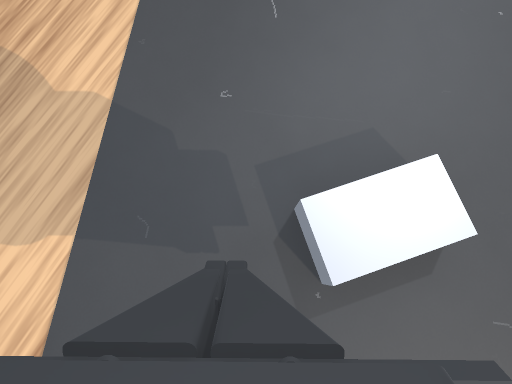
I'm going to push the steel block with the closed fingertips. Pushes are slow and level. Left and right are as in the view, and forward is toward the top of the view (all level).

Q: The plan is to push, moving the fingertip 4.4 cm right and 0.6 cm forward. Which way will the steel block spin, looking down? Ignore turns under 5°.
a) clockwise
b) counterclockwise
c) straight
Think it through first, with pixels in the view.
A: The push goes from (226, 272) to (343, 255).
In the view, it goes mostly right.
The center of mass is at (378, 220). Projected to the push's height, it's at (383, 218).
The push's line passes below the center of mass.
Pushing right, below the center of mass, turns it counterclockwise.
Answer: b

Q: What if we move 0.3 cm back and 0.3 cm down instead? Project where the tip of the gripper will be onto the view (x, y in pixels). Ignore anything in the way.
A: (227, 280)
